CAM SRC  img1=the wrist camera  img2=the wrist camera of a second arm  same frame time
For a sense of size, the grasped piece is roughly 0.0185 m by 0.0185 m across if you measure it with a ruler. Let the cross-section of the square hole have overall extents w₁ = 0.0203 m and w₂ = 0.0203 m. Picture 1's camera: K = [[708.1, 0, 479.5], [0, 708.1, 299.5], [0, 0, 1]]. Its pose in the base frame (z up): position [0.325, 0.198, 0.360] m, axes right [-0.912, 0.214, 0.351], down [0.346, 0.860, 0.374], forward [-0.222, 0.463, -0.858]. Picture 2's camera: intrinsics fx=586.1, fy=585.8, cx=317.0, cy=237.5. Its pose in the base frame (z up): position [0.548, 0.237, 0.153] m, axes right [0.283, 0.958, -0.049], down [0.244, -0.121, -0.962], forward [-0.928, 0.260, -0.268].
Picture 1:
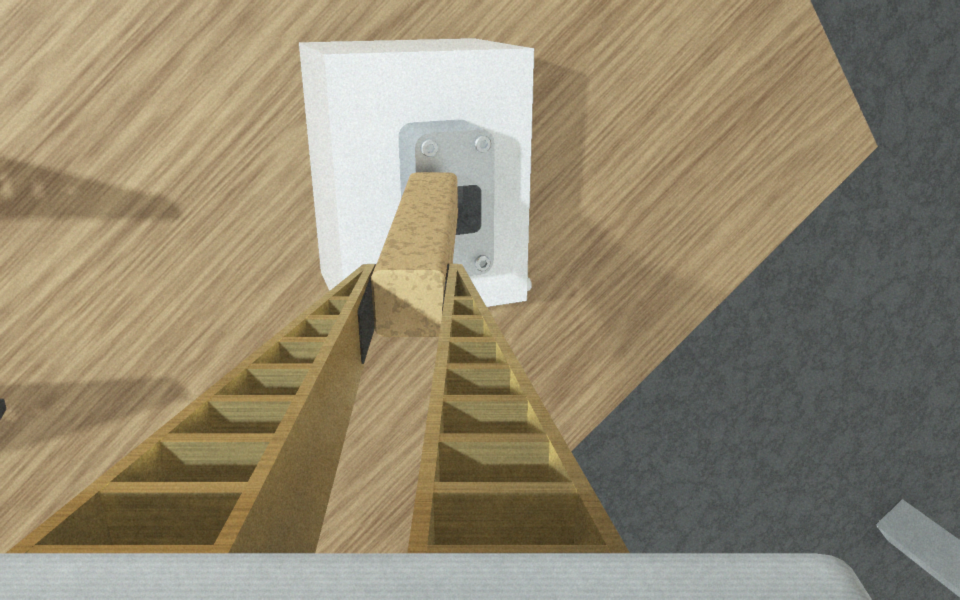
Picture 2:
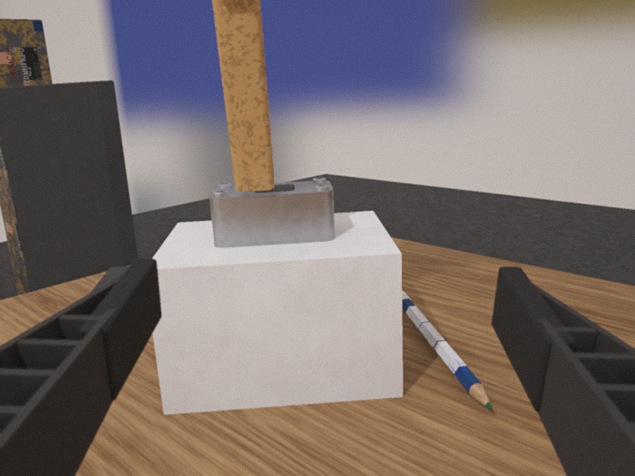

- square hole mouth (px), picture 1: [458, 210]
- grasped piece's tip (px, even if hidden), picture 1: [433, 195]
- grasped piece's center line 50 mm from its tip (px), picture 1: [424, 237]
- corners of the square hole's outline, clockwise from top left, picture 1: [433, 188], [481, 184], [481, 232], [434, 237]
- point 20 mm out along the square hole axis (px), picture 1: [475, 224]
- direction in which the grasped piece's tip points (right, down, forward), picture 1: [0.00, -0.40, 0.92]
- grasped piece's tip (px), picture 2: [255, 181]
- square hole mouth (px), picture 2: [274, 188]
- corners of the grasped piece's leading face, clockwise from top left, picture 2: [238, 174], [272, 172], [273, 190], [236, 192]
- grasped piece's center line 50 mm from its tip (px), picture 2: [245, 83]
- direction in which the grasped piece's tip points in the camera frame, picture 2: [0.03, 0.81, 0.59]
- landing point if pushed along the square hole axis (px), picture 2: [256, 193]
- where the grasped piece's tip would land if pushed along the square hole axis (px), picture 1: [429, 192]
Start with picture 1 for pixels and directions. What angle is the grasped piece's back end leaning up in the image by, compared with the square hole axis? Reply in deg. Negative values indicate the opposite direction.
0
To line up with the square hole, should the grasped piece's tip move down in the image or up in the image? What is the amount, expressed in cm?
down, 0.89 cm
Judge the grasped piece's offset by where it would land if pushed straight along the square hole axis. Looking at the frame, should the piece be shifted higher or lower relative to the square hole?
Lower
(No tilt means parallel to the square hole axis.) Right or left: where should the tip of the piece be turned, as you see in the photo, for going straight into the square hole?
left
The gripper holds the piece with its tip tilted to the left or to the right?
The tip is tilted to the right.
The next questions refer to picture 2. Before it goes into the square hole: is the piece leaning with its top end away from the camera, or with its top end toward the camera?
toward
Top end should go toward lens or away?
away
